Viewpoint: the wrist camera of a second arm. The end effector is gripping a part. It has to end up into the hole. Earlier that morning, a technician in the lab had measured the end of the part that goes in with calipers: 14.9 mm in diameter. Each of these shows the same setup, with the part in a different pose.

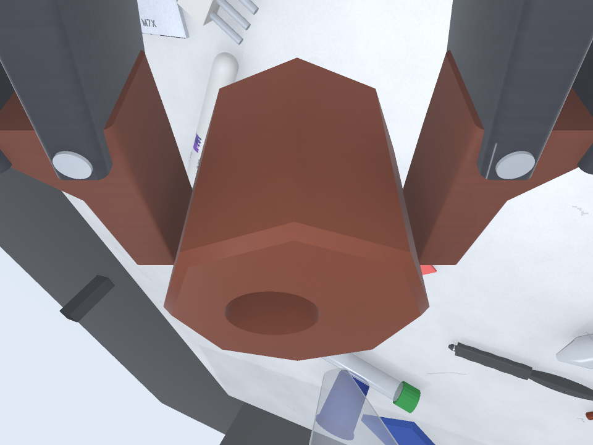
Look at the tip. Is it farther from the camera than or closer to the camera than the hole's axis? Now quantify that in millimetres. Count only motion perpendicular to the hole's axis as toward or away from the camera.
4 mm closer
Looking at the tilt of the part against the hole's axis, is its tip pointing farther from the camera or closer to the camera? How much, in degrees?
1° closer
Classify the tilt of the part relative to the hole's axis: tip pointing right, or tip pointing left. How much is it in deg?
9° left
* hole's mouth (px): (272, 315)

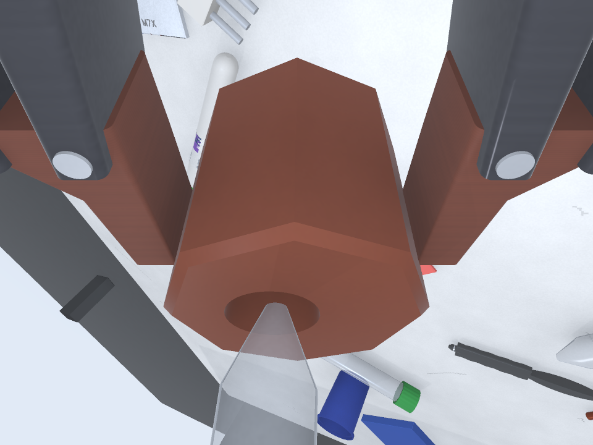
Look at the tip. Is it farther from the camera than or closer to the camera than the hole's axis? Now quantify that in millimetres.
4 mm closer
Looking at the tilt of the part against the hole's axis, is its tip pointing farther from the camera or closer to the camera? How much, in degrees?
4° closer
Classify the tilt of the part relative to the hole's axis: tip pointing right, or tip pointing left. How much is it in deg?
2° right
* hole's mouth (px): (272, 315)

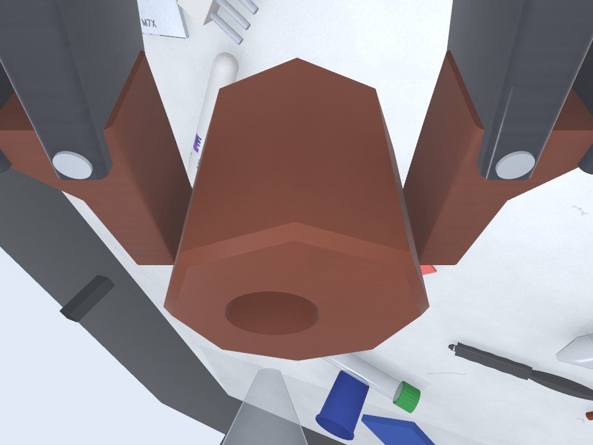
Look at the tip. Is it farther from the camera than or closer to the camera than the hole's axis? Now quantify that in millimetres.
0 mm
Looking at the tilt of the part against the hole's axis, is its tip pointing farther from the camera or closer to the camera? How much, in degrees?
0°
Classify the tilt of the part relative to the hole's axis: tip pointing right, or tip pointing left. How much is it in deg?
0°
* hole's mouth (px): (272, 315)

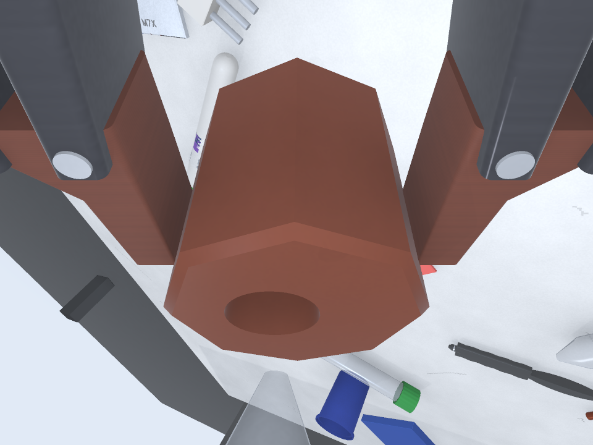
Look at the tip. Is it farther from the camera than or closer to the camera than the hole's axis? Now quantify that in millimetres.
1 mm closer
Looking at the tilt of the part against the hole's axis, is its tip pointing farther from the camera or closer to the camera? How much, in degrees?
0°
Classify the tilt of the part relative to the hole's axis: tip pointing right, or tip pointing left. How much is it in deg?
3° right
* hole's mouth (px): (272, 315)

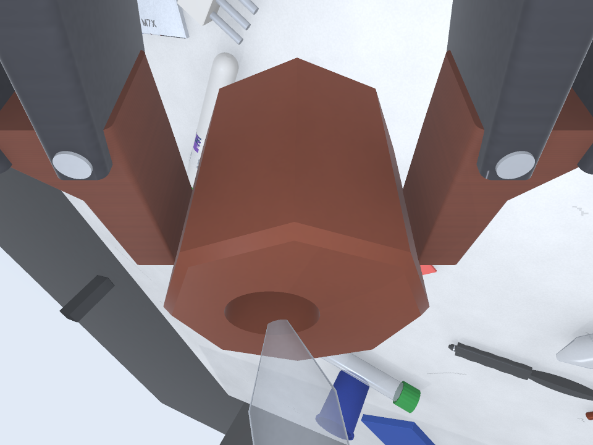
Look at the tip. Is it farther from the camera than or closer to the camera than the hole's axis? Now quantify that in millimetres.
2 mm farther
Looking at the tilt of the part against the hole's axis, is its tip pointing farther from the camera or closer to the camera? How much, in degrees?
9° closer
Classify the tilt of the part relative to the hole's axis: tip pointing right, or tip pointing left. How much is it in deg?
13° left
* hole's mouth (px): (272, 315)

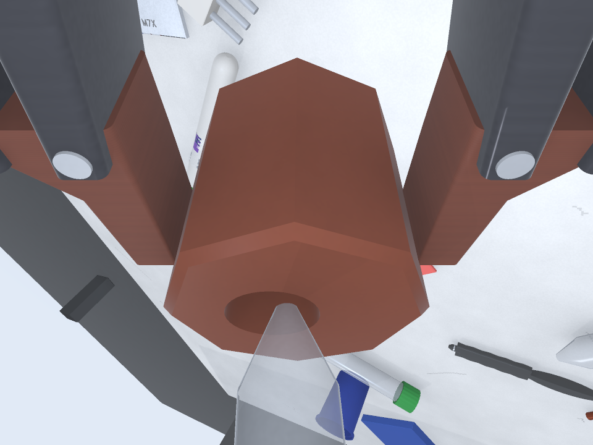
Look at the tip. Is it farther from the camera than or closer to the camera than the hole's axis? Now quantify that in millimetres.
5 mm closer
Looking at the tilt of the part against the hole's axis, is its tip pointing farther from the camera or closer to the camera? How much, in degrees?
2° farther
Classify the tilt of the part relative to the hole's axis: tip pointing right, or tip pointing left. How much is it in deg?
3° left
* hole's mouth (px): (272, 315)

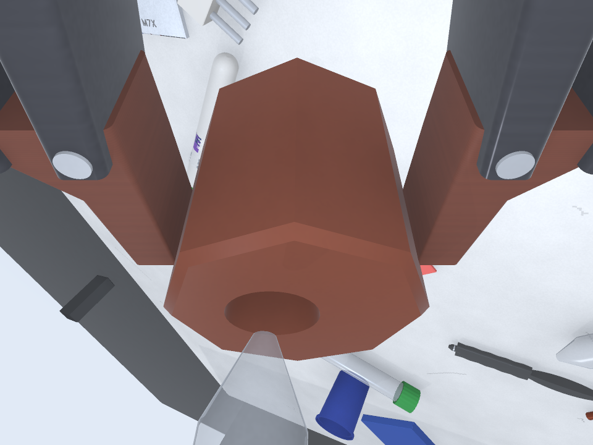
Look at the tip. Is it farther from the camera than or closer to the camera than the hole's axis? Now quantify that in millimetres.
6 mm closer
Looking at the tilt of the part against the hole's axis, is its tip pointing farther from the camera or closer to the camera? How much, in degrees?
3° farther
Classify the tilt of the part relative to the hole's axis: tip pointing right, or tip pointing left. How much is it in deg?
3° right
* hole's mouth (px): (272, 315)

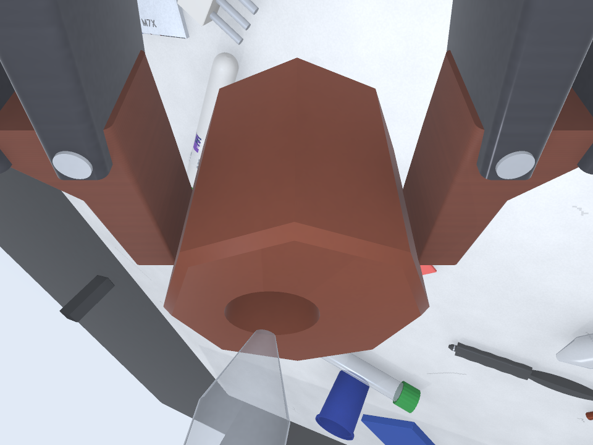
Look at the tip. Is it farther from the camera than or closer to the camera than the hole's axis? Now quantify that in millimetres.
2 mm farther
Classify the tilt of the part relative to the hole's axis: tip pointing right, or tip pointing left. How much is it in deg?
11° right
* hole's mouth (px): (272, 315)
